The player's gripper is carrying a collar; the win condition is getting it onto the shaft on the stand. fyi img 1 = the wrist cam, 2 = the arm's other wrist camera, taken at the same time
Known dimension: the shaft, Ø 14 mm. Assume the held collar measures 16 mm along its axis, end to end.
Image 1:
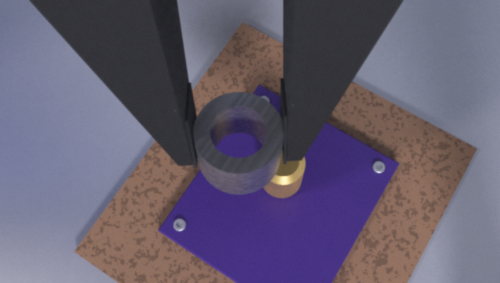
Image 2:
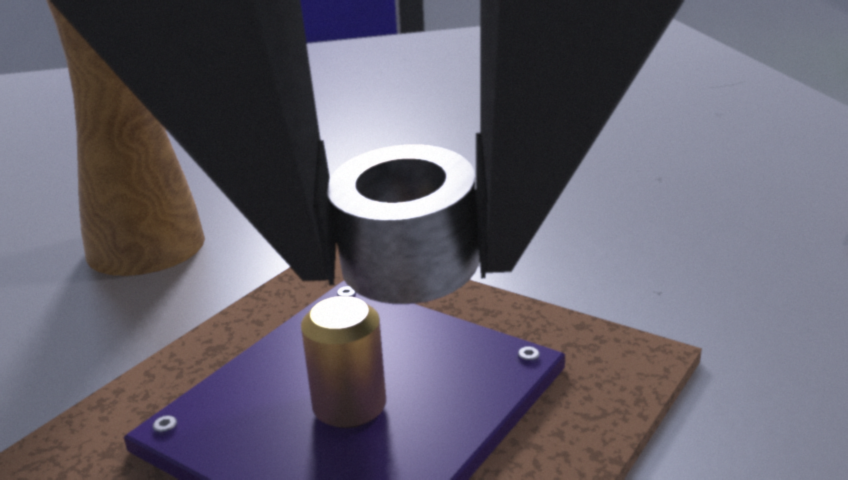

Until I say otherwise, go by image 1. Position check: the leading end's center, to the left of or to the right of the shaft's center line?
left
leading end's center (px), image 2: [410, 263]
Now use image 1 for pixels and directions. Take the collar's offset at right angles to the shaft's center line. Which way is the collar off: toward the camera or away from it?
Toward the camera, 0.9 mm.
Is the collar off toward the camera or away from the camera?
toward the camera
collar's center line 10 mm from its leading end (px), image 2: [404, 213]
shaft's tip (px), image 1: [283, 161]
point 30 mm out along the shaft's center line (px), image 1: [286, 125]
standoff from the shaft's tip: 8.8 mm
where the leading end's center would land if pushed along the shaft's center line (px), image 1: [240, 164]
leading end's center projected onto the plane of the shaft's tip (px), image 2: [413, 306]
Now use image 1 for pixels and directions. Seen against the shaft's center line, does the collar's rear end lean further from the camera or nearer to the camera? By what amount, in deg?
5° further
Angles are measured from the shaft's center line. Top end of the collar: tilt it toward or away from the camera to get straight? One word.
toward
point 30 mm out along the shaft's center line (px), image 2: [321, 153]
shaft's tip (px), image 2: [339, 311]
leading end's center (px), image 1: [239, 156]
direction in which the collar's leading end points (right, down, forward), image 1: [-0.01, 0.42, 0.91]
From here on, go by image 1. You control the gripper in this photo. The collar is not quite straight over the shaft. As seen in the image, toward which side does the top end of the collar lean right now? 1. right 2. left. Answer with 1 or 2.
1
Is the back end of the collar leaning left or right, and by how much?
Right, 2°
